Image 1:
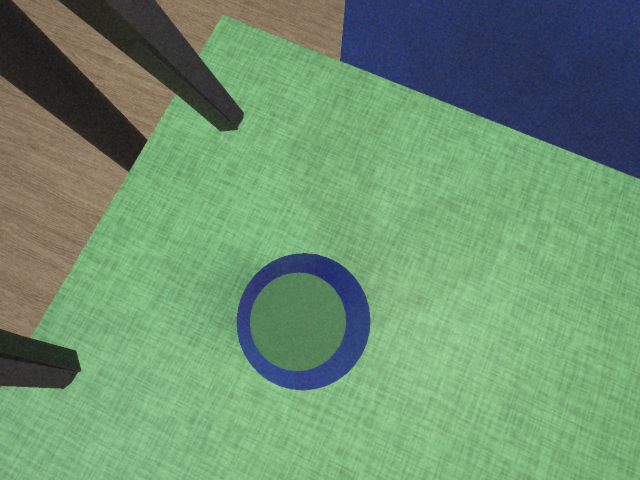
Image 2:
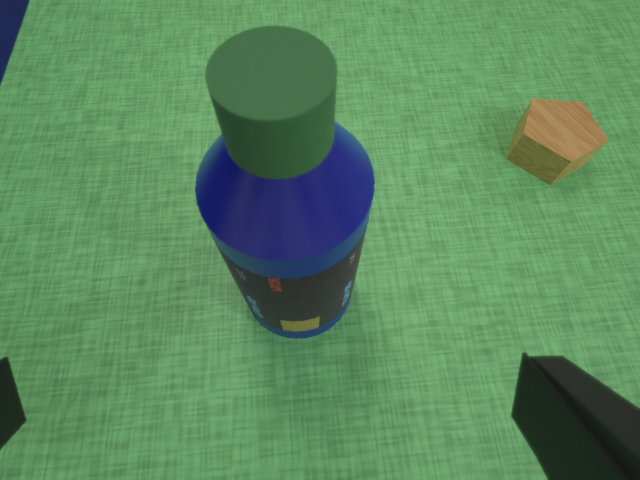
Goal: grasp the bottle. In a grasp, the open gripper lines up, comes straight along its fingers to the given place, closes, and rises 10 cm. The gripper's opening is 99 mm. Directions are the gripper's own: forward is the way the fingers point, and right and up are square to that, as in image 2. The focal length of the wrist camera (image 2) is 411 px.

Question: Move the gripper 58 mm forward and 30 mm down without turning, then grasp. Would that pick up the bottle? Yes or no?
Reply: No

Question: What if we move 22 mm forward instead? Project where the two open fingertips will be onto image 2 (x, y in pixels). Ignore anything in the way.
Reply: (79, 329) and (475, 326)

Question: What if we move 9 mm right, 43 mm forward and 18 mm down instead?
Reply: (155, 345) and (472, 342)

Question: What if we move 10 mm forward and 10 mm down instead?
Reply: (58, 396) and (489, 392)

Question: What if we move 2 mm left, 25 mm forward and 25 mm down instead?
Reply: (94, 405) and (453, 402)
